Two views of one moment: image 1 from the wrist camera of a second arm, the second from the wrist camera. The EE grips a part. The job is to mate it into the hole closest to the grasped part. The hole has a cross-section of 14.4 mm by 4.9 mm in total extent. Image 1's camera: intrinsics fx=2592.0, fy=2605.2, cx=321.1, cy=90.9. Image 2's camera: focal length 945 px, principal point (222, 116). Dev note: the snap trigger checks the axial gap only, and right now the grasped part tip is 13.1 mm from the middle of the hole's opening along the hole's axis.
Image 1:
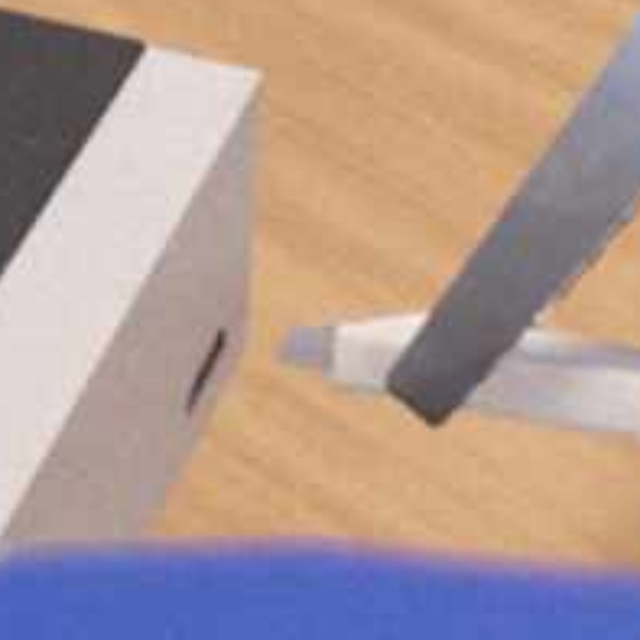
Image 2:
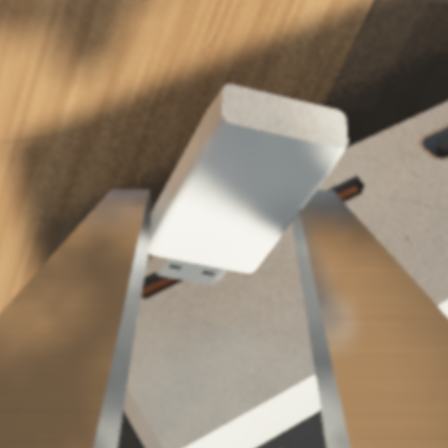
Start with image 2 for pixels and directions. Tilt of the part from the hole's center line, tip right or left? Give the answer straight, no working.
Left
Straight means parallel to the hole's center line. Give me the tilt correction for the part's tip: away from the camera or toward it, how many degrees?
Toward the camera, 11°
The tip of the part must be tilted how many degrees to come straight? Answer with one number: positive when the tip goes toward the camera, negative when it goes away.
+11°
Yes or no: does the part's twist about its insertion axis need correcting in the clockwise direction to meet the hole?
No
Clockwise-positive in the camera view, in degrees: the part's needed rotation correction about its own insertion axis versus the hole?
-31°
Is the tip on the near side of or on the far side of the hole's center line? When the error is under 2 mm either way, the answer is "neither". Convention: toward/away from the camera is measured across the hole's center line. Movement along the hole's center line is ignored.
Near side
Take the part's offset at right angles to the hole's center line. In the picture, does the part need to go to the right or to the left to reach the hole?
It needs to go to the left.
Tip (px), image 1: (312, 339)
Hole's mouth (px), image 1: (207, 367)
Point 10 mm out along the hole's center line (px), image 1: (284, 387)
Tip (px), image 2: (185, 269)
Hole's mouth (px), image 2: (163, 279)
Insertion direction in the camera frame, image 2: [0.01, 0.72, 0.69]
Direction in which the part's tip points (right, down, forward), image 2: [-0.33, 0.58, 0.75]
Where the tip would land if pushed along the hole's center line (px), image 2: (187, 311)
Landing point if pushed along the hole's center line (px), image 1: (208, 313)
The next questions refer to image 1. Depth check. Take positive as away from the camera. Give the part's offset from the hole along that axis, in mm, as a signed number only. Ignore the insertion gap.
-7
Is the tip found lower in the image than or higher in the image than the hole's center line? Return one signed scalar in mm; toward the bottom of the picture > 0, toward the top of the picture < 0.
-6
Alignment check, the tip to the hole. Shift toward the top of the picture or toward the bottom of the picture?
Down
